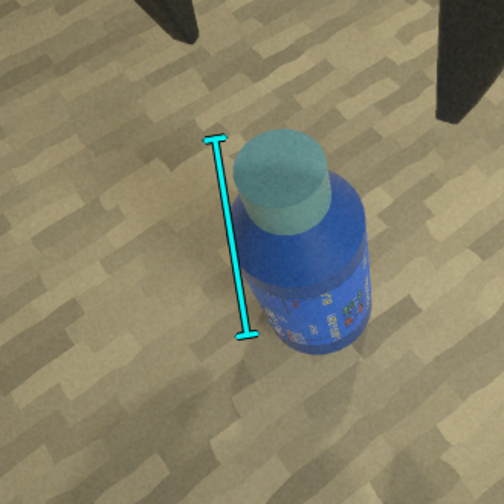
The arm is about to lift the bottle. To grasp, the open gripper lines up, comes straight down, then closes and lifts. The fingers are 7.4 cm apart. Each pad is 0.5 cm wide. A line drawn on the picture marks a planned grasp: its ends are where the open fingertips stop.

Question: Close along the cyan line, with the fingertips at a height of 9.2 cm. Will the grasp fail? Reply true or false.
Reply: true
